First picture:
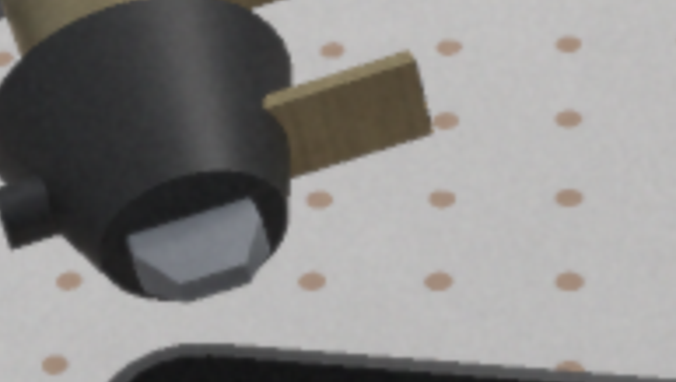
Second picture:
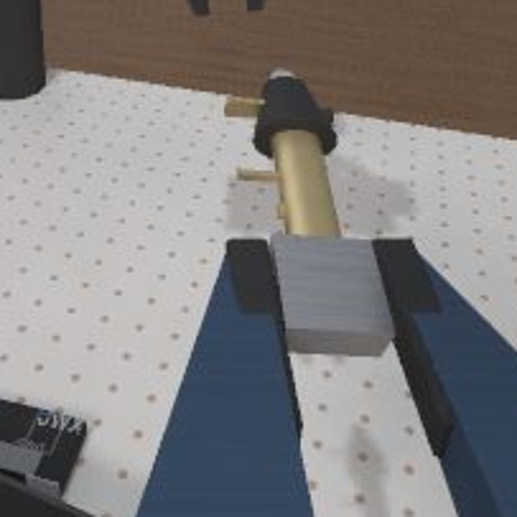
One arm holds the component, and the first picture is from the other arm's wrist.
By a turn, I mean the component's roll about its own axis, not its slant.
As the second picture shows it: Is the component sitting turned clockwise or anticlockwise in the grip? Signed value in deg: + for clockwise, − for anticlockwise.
6.3
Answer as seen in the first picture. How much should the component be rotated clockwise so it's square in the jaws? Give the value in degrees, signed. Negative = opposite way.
6.3
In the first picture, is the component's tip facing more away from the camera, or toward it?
toward
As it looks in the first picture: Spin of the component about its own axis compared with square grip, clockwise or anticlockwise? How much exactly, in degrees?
anticlockwise, 6.3°
